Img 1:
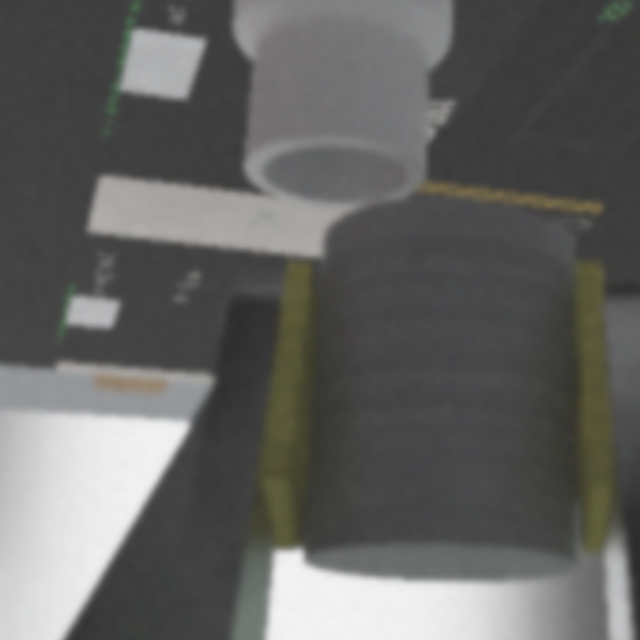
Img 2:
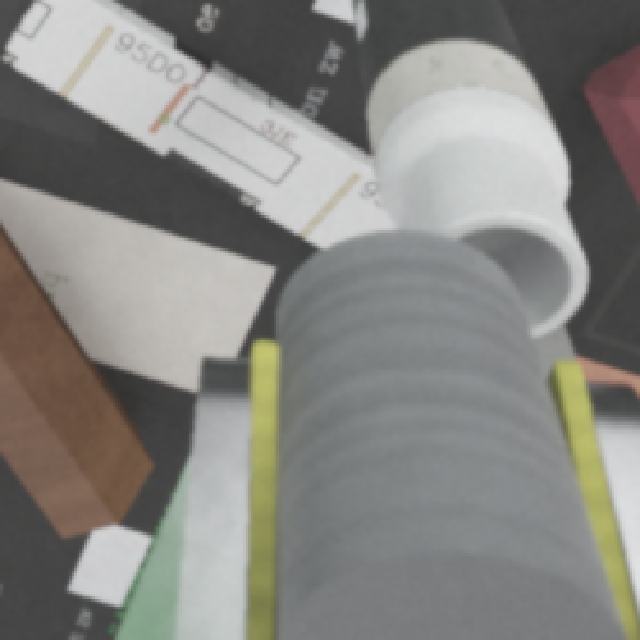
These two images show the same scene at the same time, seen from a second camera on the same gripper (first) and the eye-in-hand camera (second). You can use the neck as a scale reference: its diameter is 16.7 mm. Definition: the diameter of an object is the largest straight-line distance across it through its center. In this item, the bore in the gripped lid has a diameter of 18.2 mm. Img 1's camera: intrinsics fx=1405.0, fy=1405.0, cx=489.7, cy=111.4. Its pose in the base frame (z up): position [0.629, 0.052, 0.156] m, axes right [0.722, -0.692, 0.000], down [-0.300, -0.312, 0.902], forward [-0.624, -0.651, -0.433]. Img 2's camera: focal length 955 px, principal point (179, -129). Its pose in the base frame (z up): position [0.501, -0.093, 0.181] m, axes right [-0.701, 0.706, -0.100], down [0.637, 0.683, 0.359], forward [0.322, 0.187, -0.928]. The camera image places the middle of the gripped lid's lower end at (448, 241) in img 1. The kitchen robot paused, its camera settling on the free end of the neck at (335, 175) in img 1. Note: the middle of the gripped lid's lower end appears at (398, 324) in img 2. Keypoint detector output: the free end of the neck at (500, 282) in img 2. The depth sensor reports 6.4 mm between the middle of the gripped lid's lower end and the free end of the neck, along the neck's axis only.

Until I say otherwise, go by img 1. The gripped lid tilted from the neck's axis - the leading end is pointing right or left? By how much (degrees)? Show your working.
Leading end at (448, 241)
20 mm back along its center line: (442, 463)
If it were straight, that would be at (445, 463)
The difference has a component of 2.7 px left
At about 11.78 px/mm, that's 2.7 / 11.78 = 0.2 mm
Its tail end leans asin(0.2 / 20) = 1° that way, so its leading end points right
So: 1 degree right
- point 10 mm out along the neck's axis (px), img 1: (330, 278)
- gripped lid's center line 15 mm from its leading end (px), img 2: (422, 477)
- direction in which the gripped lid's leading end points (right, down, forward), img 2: [0.09, -0.36, 0.93]
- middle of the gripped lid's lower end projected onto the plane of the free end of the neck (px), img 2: (391, 273)
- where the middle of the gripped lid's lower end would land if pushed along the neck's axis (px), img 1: (449, 177)
